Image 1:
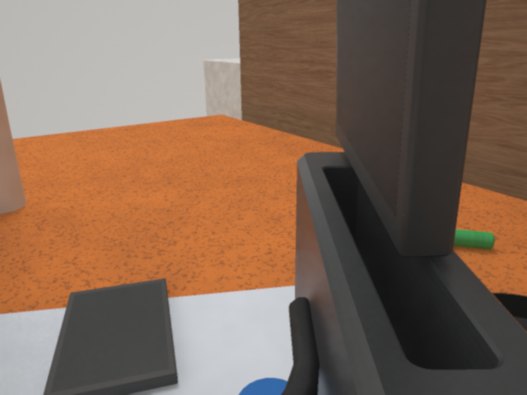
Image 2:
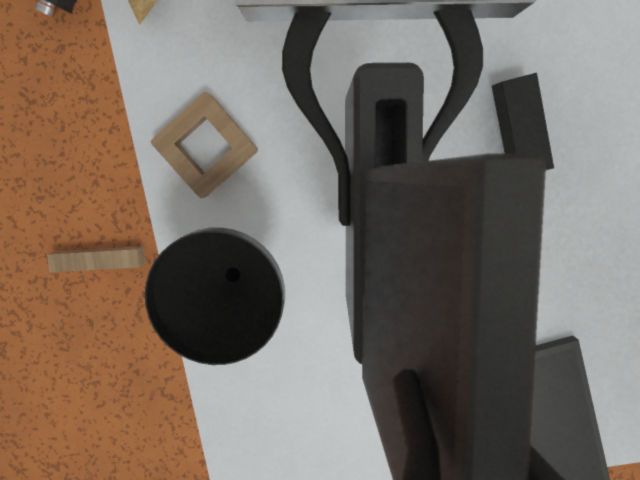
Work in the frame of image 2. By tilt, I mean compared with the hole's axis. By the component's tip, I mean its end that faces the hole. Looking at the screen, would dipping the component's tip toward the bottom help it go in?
No
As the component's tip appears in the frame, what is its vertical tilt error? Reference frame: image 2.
Tip tilted down
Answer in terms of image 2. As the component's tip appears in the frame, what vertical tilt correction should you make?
Tip tilted up
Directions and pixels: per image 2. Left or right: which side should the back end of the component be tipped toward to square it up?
Left
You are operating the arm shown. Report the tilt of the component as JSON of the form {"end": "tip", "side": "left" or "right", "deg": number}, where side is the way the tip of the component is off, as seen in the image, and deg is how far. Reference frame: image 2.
{"end": "tip", "side": "left", "deg": 2.7}
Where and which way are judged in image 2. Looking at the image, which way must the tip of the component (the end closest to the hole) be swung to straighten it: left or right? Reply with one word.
right
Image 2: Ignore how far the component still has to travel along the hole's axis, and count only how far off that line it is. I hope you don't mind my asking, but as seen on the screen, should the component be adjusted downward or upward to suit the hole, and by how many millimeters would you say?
Upward, 19.7 mm
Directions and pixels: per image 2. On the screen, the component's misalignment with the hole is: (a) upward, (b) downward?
(b) downward
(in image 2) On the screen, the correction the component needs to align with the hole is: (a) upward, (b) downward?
(a) upward
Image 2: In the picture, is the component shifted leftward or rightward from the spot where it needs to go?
It's shifted leftward.
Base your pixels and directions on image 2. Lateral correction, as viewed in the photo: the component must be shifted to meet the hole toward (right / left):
Right
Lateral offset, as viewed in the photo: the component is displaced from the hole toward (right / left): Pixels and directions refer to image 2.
Left
